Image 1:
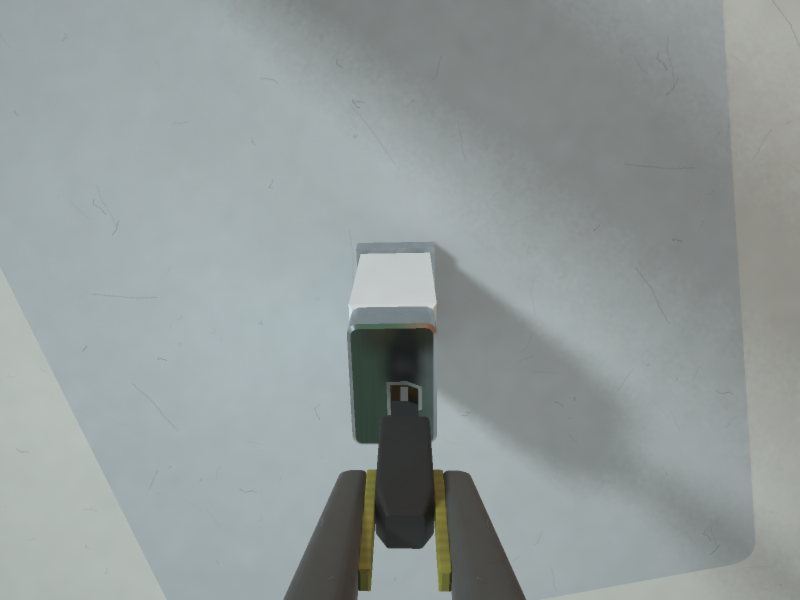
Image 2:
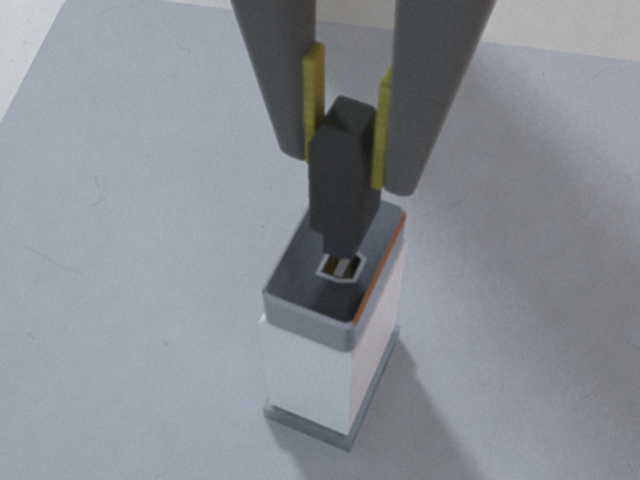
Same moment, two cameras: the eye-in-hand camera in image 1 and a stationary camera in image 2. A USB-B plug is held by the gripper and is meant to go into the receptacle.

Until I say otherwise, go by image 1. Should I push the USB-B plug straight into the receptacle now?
Yes. It's lined up and straight, so push it straight in.
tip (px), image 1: (404, 413)
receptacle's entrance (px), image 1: (404, 398)
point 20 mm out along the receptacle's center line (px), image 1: (404, 437)
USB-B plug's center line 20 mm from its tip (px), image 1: (404, 456)
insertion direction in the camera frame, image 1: [0.01, -0.35, 0.94]
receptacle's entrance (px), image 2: (342, 263)
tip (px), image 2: (343, 245)
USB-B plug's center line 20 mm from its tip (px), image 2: (345, 196)
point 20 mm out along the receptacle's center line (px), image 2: (344, 217)
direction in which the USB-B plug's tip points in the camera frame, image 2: [0.00, 0.55, 0.84]
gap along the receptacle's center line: 8.3 mm
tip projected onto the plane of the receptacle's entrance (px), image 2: (343, 264)
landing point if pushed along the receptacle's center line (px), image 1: (404, 398)

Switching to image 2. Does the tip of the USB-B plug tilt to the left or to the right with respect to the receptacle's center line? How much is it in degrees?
0.0 degrees
